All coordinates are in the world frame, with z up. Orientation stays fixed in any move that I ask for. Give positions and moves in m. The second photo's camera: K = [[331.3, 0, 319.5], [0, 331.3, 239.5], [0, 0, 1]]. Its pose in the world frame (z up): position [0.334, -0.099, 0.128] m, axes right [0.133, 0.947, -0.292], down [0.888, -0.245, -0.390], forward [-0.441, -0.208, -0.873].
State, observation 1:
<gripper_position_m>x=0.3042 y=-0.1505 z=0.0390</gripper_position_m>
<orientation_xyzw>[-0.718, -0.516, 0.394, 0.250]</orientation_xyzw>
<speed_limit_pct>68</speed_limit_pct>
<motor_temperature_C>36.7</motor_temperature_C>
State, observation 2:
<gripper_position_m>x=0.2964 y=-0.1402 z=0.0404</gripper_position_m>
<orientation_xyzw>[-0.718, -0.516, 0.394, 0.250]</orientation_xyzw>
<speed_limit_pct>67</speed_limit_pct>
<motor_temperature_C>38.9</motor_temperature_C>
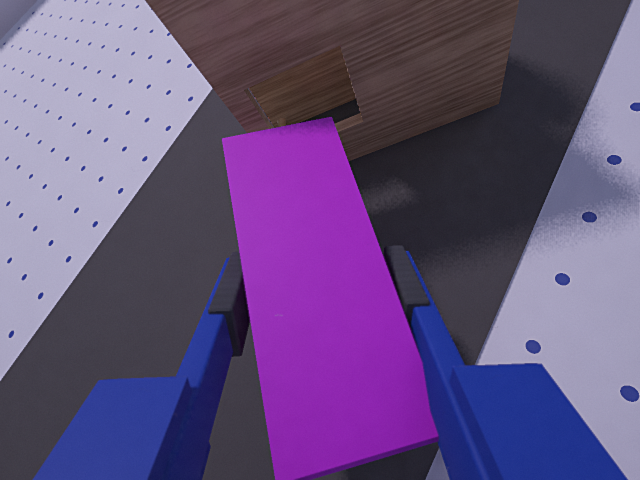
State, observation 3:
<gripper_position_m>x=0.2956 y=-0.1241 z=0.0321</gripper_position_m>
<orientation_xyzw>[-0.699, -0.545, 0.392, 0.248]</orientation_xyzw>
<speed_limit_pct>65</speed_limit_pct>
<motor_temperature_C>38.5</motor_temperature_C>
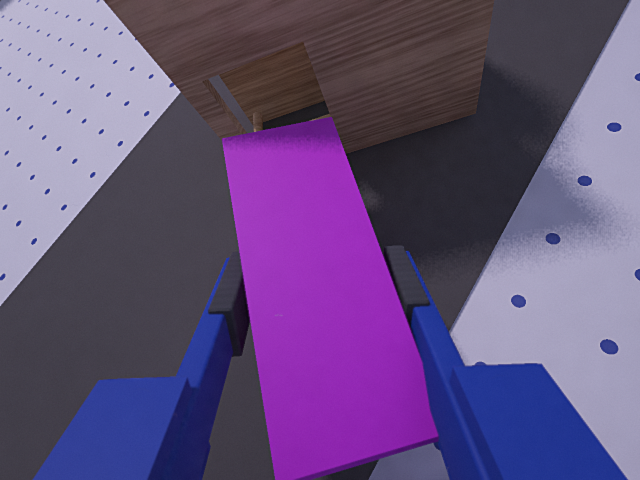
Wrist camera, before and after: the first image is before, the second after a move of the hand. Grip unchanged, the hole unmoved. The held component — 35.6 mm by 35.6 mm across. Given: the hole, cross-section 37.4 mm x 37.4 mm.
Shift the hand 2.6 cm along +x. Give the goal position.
x=0.3216 y=-0.1241 z=0.0321
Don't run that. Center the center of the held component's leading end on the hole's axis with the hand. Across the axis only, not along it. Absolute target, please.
x=0.2956 y=-0.1235 z=0.0377
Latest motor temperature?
38.5 C
